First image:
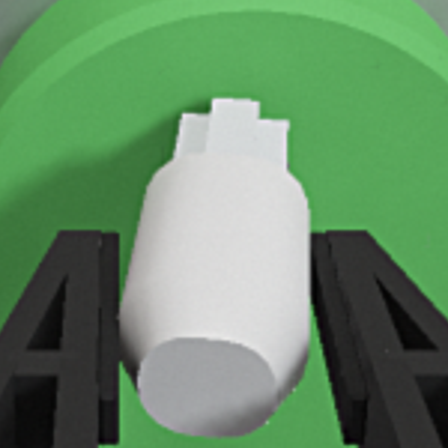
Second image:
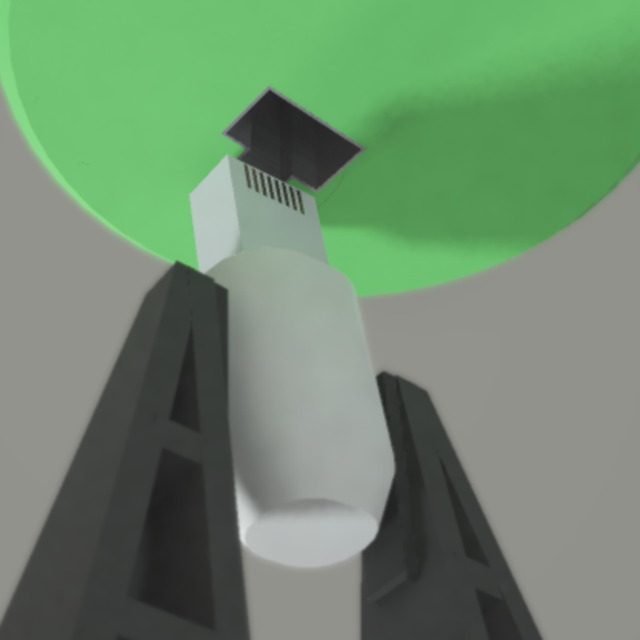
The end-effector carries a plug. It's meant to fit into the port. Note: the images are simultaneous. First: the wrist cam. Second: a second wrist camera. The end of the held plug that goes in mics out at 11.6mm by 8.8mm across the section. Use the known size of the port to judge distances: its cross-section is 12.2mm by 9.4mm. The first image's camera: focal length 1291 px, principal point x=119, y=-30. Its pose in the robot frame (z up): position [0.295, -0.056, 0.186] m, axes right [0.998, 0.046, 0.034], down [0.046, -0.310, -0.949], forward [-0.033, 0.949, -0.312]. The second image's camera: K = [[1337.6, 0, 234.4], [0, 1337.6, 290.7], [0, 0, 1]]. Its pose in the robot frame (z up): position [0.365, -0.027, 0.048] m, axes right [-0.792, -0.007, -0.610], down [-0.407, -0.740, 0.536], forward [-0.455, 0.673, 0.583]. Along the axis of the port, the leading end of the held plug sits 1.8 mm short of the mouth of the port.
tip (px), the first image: x=233, y=142
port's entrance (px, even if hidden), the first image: x=230, y=192
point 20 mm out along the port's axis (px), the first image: x=247, y=287
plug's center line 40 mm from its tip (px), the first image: x=208, y=375
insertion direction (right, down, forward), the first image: [0.00, -0.31, 0.95]
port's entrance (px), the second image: x=293, y=141
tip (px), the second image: x=252, y=194
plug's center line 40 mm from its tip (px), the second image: x=308, y=518
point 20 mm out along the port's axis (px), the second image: x=293, y=279
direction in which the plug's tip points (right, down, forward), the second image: [-0.11, -0.74, 0.66]
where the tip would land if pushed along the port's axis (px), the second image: x=252, y=183
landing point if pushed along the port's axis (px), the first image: x=232, y=135

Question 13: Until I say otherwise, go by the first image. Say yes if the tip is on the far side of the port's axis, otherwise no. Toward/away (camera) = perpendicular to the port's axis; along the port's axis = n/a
no

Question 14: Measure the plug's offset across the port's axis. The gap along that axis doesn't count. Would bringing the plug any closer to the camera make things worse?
Yes

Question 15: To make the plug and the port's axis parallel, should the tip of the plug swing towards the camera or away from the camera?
away

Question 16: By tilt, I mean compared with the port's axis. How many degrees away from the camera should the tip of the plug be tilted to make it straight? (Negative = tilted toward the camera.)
2°

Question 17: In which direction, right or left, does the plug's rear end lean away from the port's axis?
left

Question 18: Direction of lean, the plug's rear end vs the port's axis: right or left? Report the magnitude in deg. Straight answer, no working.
left, 8°

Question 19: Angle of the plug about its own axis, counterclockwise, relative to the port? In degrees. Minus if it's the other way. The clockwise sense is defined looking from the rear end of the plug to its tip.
1

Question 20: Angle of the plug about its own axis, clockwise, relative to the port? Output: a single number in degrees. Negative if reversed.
-1

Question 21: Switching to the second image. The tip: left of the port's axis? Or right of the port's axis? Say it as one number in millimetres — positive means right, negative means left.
-4.2
